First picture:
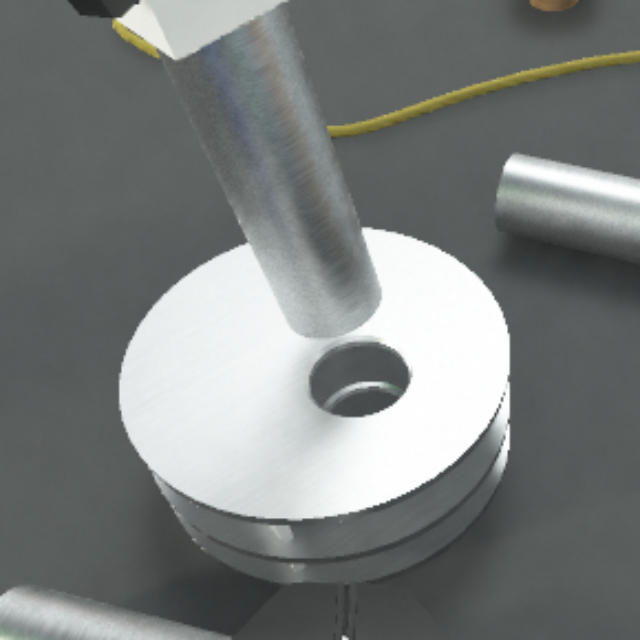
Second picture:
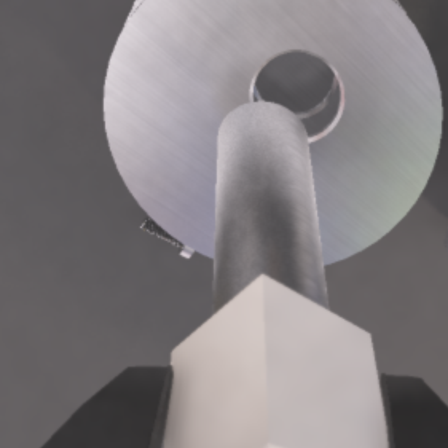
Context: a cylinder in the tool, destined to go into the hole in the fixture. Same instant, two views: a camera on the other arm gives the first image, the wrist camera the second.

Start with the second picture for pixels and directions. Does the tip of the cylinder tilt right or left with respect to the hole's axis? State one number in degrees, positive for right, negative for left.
1

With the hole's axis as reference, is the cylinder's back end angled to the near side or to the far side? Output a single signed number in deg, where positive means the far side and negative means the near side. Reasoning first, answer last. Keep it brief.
If it were straight, the cylinder would be seen about 26° from end-on
It's seen about 34° from end-on
Its back end leans 34 - 26 = 8° to the far side, so its tip points to the near side
So: 8

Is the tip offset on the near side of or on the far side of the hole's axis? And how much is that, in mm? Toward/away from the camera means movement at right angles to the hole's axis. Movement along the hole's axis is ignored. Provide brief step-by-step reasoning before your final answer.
The second picture: tip at [263, 142], hole at [297, 99]
The first picture: tip at [333, 302], hole at [358, 374]
Let g be the gap along the axis, d the offset away from the second picture's camera, and s the offset to the right in the second picture
s ≈ -11.2 mm
In the second picture it looks 10.1 mm out along the axis: 0.38 g + 0.92 d + 0.07 s = 10.1
In the first picture it looks 18.6 mm out along the axis: 0.68 g + 0.23 d - 0.69 s = 18.6
Solving: g = 13.9 mm, d = 6.1 mm
So: far side, 6.1 mm
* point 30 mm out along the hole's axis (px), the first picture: [339, 285]
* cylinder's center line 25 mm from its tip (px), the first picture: [299, 218]
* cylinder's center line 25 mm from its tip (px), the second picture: [266, 198]
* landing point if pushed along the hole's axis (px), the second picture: [262, 121]
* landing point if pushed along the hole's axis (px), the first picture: [342, 342]
